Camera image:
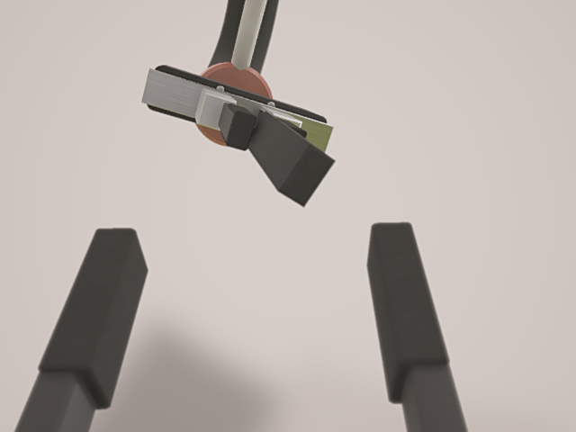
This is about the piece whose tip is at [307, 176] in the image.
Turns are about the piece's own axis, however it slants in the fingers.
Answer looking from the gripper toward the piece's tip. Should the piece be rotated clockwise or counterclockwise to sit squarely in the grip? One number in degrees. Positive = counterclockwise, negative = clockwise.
-16.5

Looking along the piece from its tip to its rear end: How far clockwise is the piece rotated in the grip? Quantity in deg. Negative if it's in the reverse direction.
16.5

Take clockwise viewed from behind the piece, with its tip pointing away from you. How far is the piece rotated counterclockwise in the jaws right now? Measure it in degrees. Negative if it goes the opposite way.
16.5
